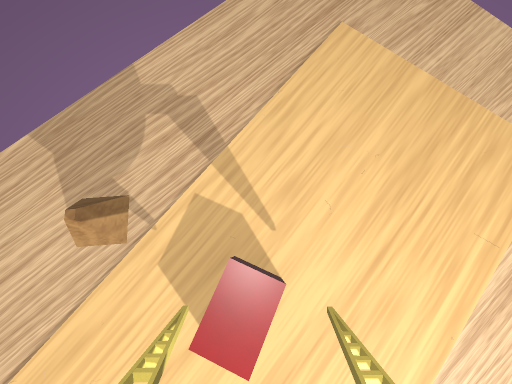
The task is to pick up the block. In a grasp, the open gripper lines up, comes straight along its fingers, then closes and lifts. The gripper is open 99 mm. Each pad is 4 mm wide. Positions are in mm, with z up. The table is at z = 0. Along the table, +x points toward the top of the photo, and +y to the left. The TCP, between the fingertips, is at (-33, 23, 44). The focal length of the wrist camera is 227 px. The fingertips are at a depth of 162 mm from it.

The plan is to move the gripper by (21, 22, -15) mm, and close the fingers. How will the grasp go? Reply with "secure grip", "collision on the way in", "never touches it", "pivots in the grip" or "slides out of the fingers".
secure grip
